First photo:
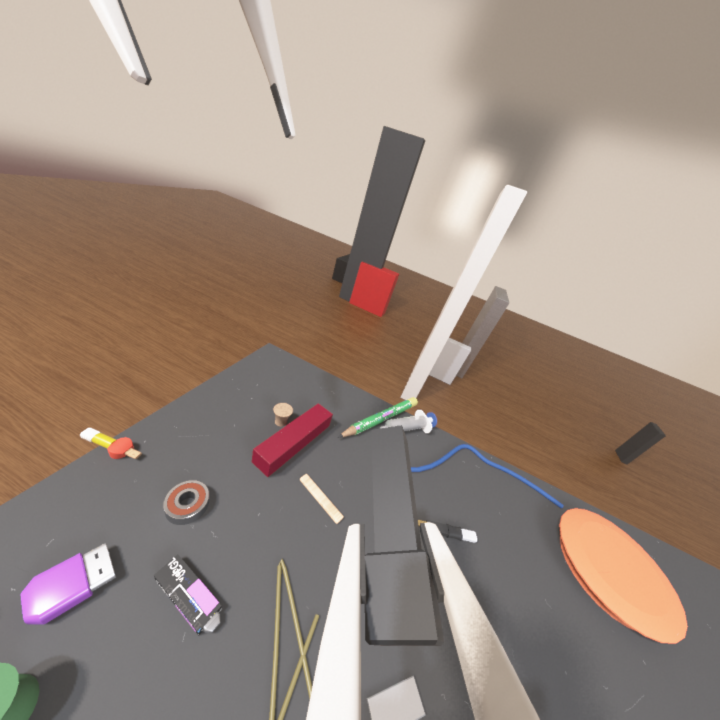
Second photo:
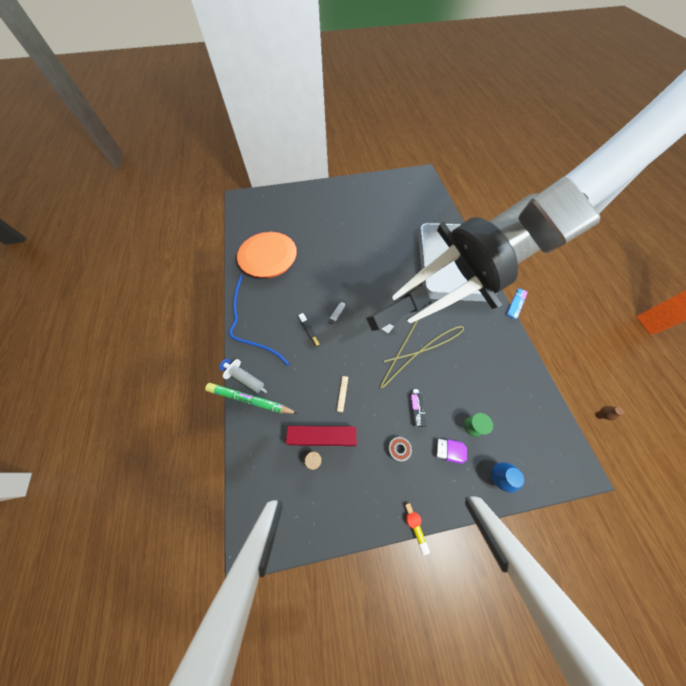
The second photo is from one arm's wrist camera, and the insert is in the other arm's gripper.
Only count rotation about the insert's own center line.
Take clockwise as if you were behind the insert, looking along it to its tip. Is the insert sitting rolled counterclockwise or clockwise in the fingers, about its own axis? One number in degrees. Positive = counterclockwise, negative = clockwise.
16
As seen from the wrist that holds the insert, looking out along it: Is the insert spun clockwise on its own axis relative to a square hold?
No
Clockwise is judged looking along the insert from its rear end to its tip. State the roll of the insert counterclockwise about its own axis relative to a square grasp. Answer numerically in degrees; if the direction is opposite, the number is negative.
16
